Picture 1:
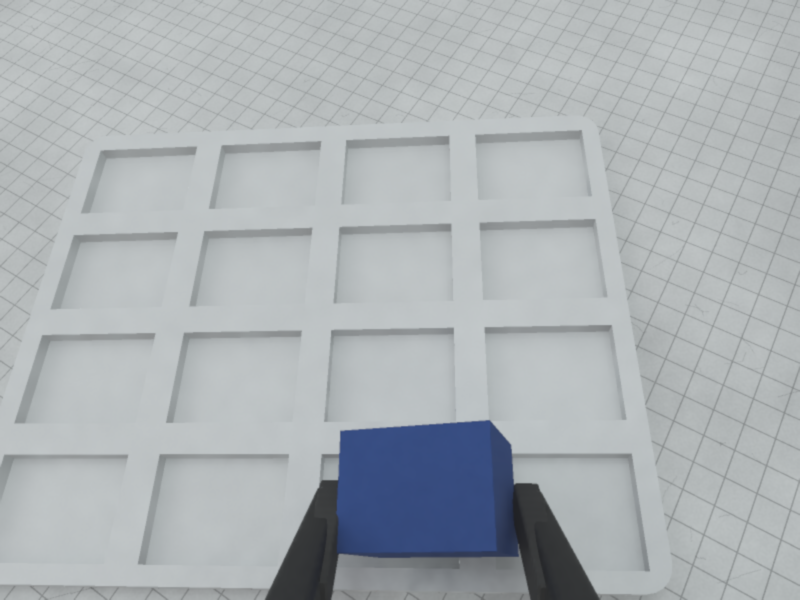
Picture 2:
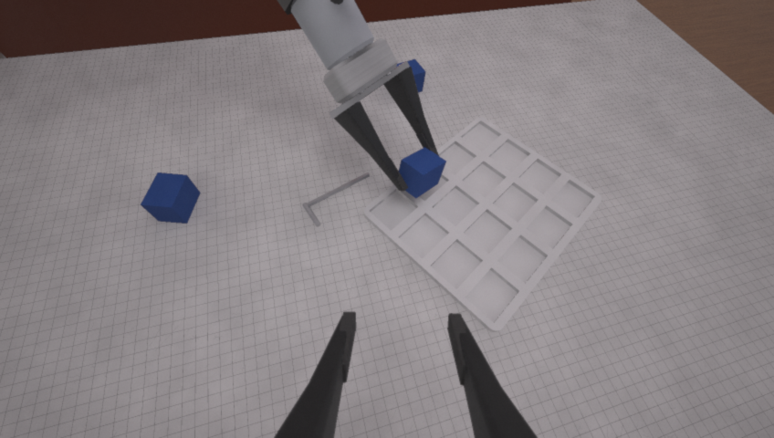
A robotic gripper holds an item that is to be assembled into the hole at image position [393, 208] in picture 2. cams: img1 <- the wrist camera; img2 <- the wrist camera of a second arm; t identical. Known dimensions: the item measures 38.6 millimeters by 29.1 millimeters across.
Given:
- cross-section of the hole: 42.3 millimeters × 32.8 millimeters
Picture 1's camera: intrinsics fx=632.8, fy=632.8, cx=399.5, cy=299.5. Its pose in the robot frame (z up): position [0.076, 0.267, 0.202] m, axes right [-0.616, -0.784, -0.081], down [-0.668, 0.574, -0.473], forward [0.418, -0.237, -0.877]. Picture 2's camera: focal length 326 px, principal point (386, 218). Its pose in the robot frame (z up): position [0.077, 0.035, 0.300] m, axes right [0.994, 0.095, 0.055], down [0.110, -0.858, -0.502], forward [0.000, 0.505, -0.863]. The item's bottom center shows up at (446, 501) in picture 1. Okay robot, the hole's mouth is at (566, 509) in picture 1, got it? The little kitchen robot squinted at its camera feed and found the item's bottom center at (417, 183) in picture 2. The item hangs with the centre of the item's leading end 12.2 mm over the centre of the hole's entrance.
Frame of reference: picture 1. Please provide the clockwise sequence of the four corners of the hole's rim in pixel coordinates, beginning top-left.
(490, 453), (631, 453), (650, 571), (496, 569)
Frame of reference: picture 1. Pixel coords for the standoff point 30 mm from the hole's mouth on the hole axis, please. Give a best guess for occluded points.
(584, 487)
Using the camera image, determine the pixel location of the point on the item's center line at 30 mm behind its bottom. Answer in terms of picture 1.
(414, 487)
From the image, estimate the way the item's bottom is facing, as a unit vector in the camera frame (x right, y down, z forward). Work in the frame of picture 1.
[0.32, 0.39, 0.87]
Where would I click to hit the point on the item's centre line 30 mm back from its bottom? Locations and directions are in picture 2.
(424, 161)
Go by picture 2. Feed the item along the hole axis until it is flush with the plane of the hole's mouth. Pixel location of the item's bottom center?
(415, 190)
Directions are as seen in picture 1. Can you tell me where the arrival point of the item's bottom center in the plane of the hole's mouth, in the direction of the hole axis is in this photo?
(446, 509)
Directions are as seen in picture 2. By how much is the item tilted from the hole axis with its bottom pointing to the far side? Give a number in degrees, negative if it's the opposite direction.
-13.8
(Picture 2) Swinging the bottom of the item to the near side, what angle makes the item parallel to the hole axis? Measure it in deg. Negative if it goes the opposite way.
-13.8
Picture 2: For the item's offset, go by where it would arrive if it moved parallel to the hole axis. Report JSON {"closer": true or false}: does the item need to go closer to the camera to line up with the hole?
{"closer": true}
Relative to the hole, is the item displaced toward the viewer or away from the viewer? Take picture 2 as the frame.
Away from the viewer
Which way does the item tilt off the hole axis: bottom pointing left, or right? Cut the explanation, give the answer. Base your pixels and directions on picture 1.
right
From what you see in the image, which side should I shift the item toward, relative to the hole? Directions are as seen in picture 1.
The right
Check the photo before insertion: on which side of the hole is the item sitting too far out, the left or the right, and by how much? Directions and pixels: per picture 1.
The left, 34.8 mm
